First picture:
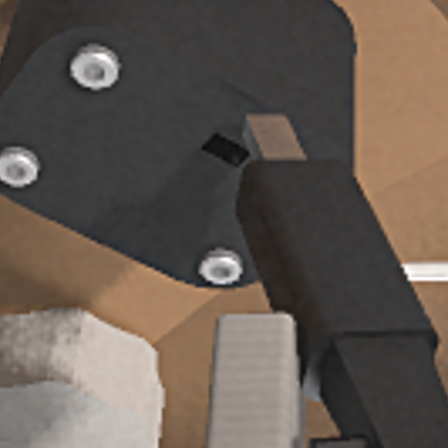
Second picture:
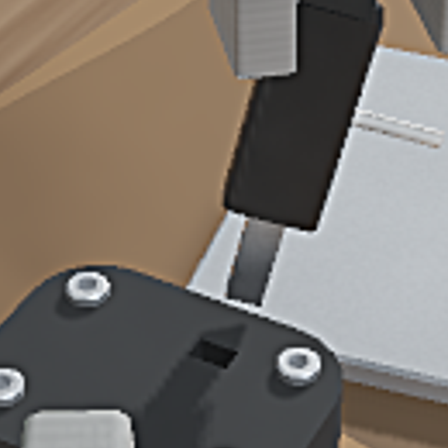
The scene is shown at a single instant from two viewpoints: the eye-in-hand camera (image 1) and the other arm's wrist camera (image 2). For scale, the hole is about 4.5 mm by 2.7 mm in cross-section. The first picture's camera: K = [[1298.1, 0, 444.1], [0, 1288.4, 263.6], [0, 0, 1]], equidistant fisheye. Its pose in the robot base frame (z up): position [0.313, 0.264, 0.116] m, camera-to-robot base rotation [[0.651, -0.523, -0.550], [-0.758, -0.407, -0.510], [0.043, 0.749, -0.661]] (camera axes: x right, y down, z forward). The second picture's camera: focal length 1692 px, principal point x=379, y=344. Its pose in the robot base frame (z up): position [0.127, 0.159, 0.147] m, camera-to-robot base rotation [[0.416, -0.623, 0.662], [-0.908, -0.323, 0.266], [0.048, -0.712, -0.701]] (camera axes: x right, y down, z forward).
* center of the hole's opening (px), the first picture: x=226, y=150
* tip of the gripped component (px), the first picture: x=263, y=124
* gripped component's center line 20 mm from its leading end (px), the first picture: x=320, y=251
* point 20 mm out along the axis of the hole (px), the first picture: x=210, y=306
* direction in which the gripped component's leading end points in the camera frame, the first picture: [-0.34, -0.61, 0.72]
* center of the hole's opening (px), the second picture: x=213, y=353
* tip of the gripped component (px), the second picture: x=242, y=297
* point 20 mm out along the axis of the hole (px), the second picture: x=208, y=204
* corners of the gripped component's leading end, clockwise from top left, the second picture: x=225, y=288, x=261, y=296, x=260, y=307, x=224, y=298
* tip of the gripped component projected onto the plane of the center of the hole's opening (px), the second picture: x=242, y=313
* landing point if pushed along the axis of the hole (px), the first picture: x=265, y=109
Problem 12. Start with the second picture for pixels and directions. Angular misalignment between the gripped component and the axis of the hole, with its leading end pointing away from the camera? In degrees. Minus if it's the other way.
-12
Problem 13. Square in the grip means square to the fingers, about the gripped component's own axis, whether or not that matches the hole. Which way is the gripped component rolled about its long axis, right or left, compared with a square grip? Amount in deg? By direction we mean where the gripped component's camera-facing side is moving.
Hard to tell from this view: somewhere between 37° left and 9° left. I'd look again from closer, or from another side.
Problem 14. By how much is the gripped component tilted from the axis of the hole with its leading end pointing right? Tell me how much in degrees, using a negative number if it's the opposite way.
-15
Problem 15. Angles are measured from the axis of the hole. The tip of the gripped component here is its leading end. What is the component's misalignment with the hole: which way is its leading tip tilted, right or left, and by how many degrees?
Left, 15 degrees
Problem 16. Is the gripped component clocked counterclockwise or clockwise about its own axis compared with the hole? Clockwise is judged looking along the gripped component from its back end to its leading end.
counterclockwise
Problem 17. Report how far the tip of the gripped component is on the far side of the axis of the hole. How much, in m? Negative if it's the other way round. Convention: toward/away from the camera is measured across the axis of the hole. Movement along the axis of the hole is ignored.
0.006
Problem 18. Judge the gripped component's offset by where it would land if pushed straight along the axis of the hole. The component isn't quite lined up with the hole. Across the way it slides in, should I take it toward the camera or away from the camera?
toward
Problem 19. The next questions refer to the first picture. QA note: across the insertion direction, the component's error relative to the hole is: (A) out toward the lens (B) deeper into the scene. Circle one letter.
A
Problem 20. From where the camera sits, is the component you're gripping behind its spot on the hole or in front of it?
In front
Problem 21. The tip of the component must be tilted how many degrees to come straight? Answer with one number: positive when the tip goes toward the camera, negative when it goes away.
+11°
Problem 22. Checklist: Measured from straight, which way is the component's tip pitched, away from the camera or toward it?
The tip is pitched 11° away from the camera.
